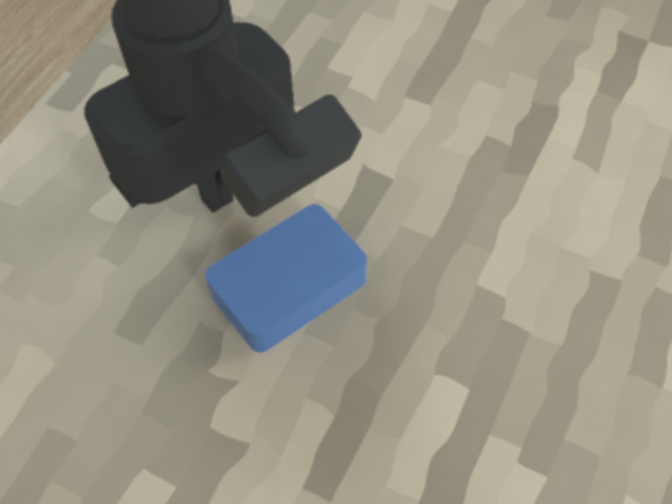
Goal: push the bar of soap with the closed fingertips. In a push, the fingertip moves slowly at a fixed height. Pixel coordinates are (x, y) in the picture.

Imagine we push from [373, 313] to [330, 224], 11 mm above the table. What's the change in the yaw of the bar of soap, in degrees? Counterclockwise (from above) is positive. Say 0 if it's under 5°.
44
